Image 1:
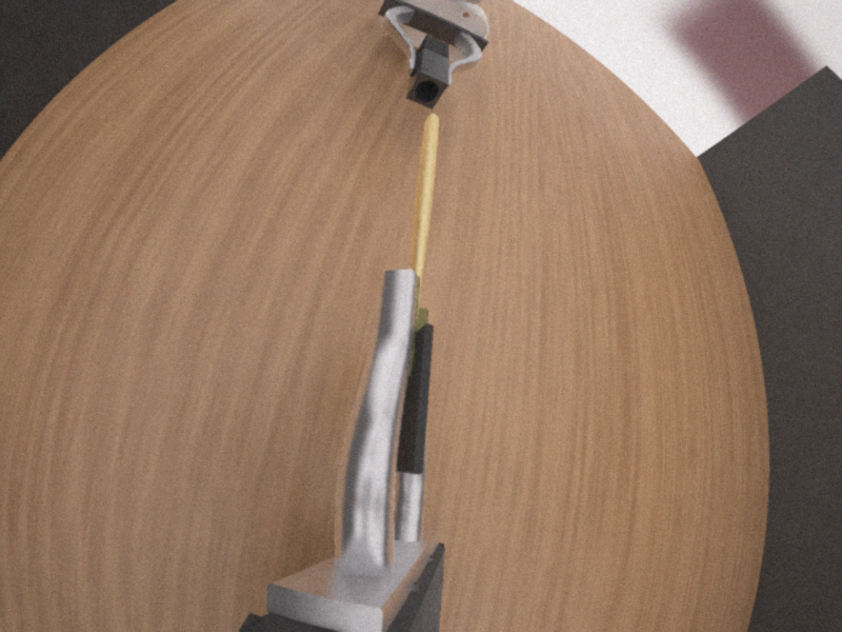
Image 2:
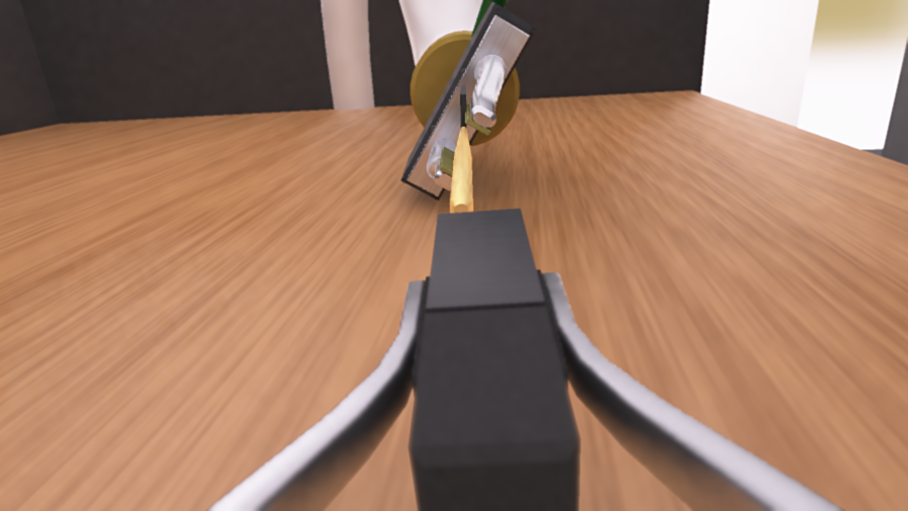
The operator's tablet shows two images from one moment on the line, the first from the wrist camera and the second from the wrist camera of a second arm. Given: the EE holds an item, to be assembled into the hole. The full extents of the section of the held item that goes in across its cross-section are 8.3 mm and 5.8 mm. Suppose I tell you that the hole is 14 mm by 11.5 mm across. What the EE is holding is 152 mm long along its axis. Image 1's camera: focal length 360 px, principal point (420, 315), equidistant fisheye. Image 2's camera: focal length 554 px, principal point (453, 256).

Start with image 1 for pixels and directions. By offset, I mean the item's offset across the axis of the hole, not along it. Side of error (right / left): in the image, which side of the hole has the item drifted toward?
Right
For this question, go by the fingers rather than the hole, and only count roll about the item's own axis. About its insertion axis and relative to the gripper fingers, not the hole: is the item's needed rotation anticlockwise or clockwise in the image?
anticlockwise
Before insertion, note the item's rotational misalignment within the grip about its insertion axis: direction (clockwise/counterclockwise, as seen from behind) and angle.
Clockwise, 30°
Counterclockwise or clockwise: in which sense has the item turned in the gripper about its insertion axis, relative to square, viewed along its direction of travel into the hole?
Clockwise
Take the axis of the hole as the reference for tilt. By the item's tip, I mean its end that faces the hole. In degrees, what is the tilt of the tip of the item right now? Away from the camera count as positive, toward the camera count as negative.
-2°
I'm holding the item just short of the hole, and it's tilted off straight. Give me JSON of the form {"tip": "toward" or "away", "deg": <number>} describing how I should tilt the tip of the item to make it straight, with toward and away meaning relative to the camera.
{"tip": "away", "deg": 2}
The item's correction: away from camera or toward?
Toward the camera.
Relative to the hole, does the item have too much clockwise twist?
No.
